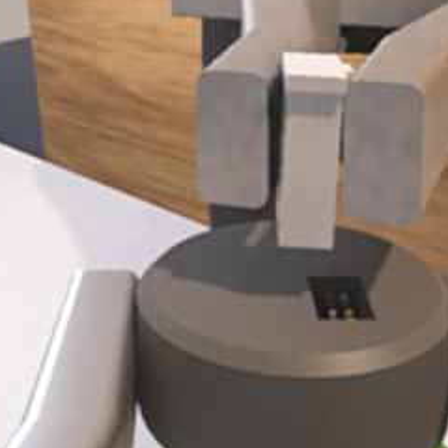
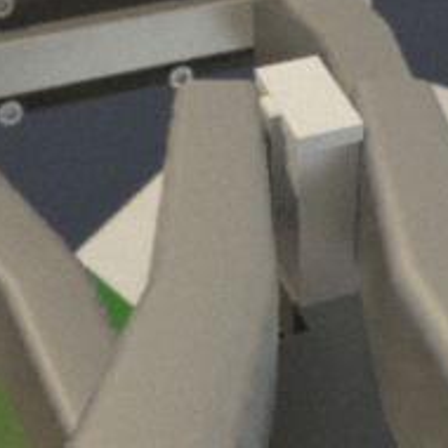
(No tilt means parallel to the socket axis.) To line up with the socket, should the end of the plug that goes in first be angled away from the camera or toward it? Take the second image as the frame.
toward
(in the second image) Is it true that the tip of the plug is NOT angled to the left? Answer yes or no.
yes
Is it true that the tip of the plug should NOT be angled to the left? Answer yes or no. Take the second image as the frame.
no
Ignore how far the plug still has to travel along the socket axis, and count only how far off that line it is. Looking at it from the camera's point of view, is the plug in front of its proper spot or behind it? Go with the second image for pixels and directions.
front
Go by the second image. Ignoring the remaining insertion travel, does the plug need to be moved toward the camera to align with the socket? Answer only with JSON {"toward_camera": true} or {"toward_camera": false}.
{"toward_camera": false}
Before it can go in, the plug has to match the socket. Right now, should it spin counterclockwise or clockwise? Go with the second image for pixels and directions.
counterclockwise
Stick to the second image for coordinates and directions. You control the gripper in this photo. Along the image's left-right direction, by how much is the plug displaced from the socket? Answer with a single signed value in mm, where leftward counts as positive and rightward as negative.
-6 mm
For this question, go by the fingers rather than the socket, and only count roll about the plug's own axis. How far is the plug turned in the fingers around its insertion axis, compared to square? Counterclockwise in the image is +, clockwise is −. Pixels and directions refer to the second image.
16.1°
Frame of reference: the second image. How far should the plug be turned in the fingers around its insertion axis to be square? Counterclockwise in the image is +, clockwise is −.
-16.1°
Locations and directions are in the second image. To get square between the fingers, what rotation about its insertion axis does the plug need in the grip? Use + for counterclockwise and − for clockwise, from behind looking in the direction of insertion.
-16.1°
